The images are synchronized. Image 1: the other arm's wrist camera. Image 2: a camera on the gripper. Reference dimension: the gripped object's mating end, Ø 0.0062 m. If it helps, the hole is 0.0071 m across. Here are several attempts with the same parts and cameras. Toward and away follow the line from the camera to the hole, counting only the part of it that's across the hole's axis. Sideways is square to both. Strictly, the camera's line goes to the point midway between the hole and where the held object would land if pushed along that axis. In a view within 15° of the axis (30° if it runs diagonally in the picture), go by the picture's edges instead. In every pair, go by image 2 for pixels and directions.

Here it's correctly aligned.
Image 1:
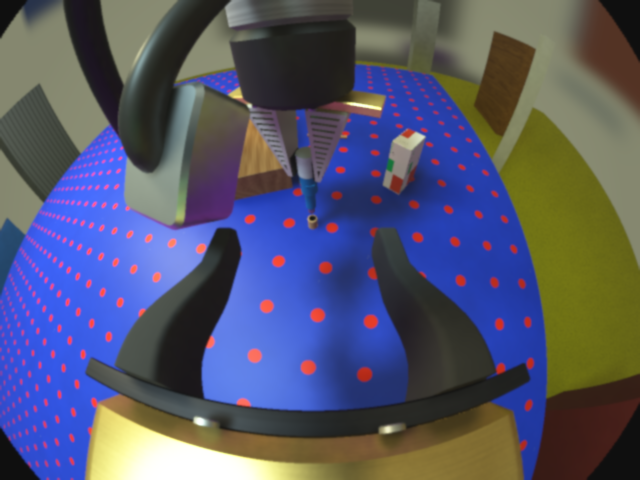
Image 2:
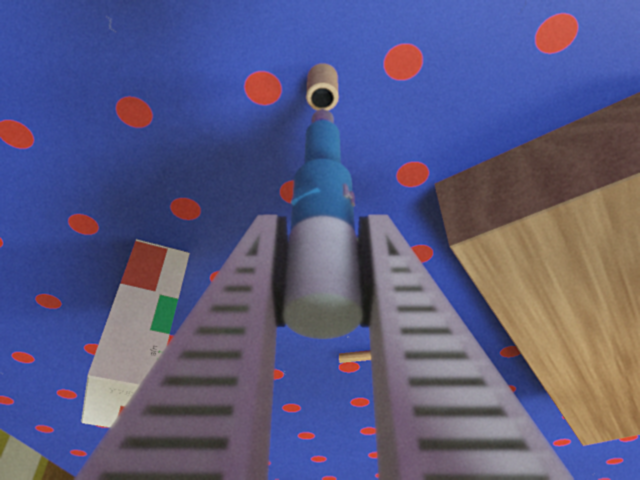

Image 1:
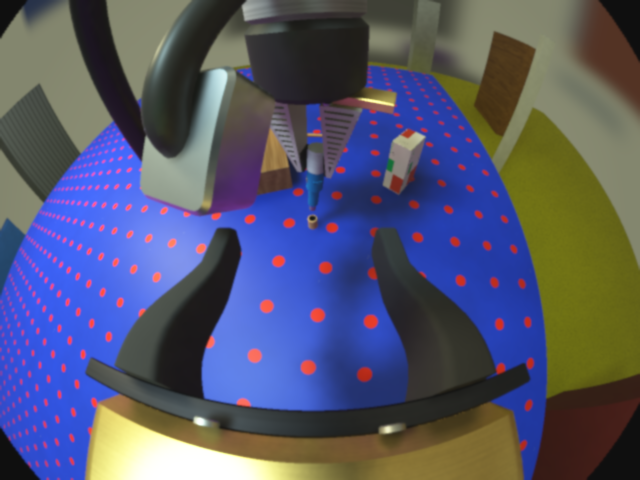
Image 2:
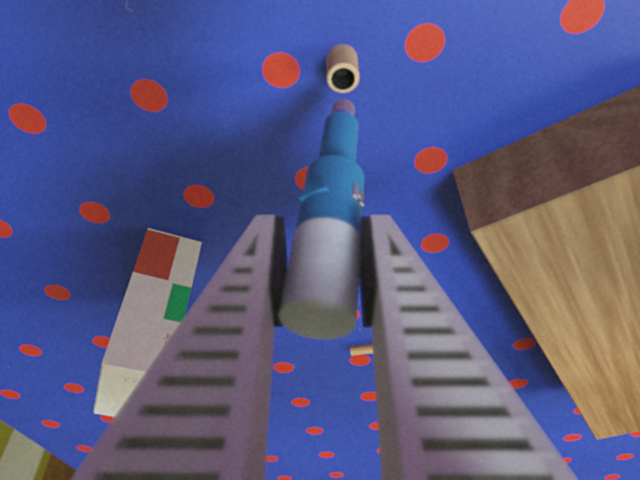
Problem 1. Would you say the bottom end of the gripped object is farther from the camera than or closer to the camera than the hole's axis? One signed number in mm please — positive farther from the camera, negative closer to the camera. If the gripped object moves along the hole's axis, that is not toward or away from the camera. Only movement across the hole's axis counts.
1.9

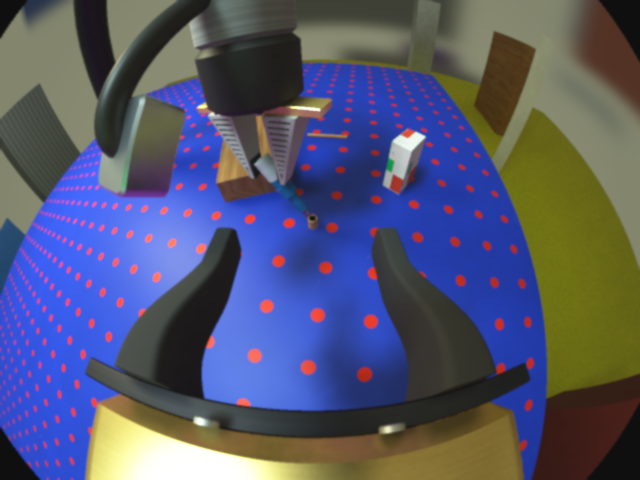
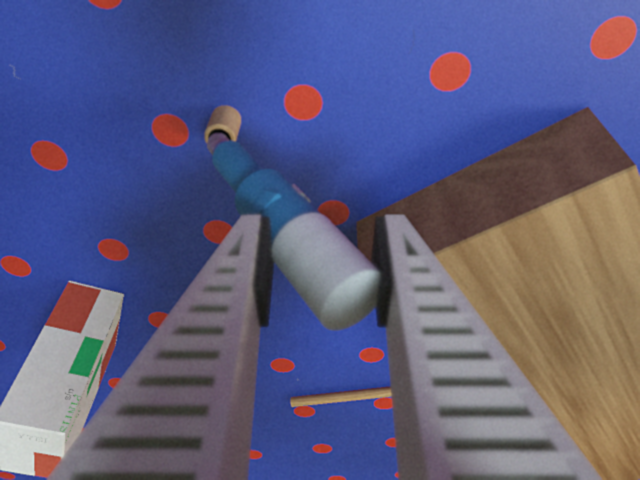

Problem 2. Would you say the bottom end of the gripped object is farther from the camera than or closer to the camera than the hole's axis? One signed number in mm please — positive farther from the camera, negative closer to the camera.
-5.0

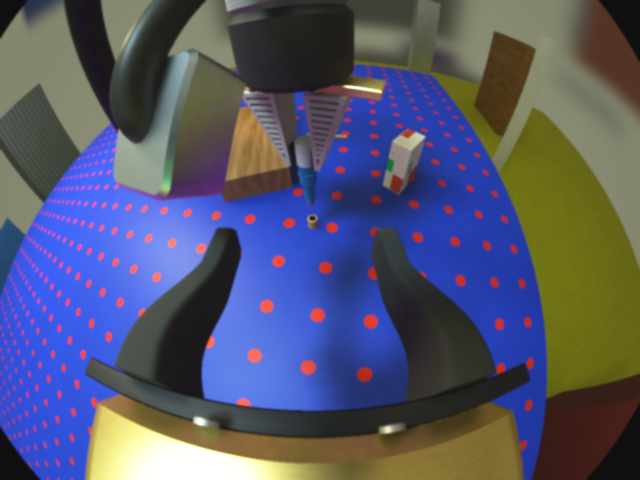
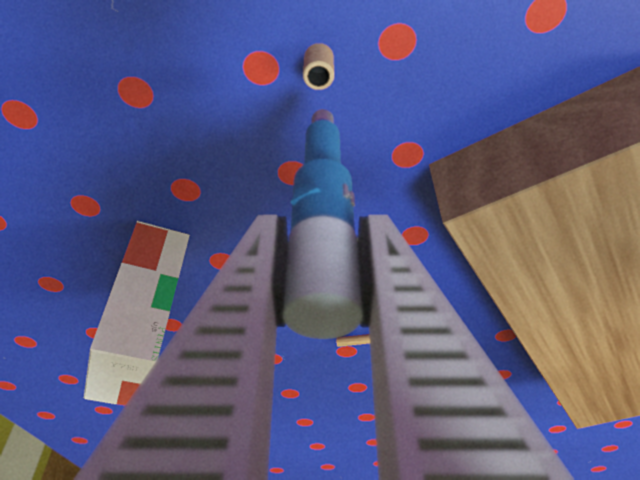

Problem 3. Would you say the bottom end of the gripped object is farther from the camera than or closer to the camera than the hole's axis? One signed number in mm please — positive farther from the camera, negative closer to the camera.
2.4

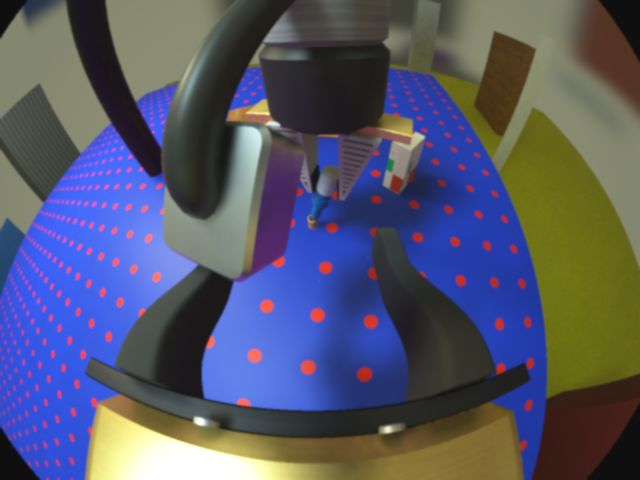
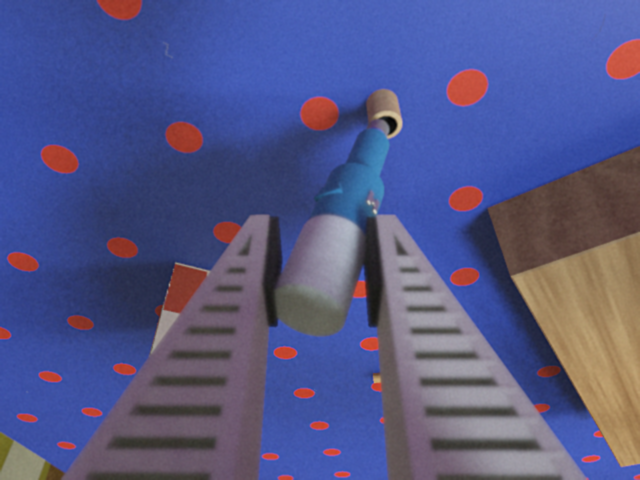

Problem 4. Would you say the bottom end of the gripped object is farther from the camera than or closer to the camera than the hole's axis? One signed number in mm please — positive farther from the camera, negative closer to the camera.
-1.4

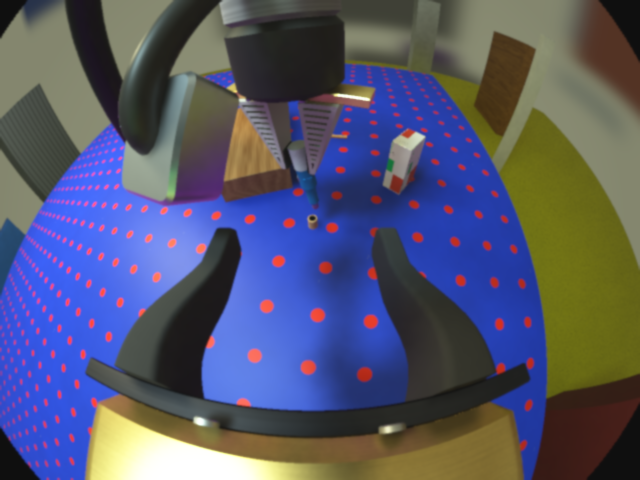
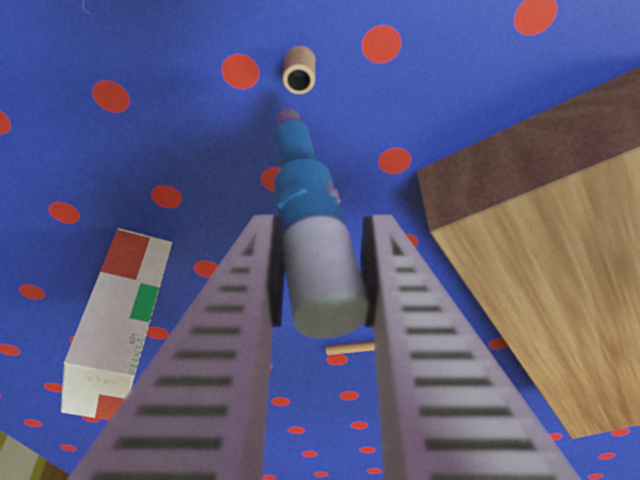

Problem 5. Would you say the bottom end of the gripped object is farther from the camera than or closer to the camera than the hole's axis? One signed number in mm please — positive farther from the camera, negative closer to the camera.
4.3
